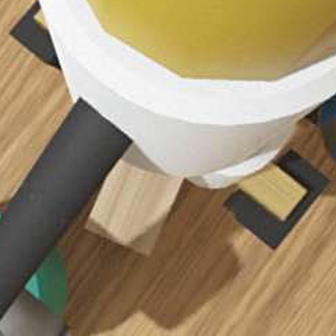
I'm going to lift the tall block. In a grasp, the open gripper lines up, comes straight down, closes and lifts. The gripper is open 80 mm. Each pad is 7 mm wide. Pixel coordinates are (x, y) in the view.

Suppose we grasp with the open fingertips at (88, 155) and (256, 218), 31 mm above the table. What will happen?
It's held firmly, and lifts cleanly.
